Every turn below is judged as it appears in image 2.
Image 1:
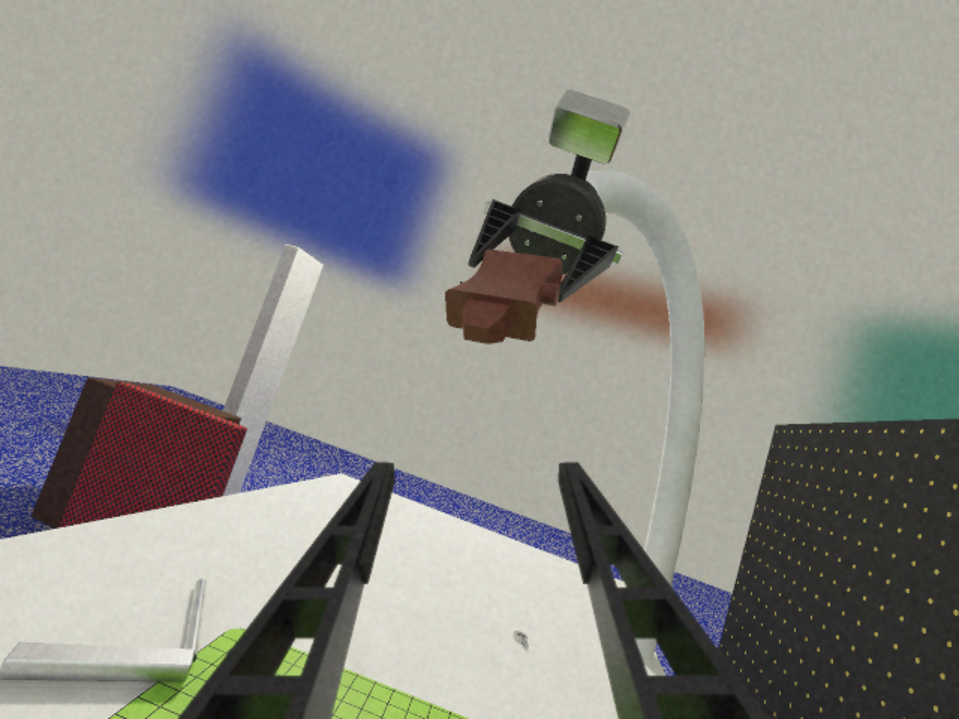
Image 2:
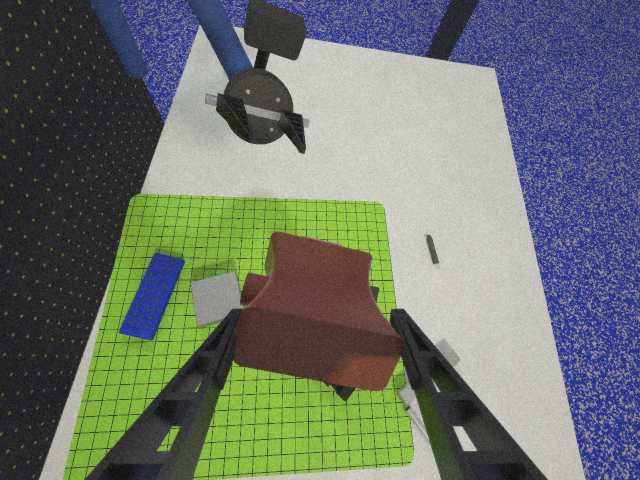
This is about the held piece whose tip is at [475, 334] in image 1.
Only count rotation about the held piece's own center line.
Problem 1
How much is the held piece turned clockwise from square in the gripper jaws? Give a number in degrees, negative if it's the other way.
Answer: 15
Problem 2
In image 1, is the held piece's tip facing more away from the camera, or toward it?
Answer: Toward
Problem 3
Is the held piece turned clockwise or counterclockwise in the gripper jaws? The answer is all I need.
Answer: Clockwise
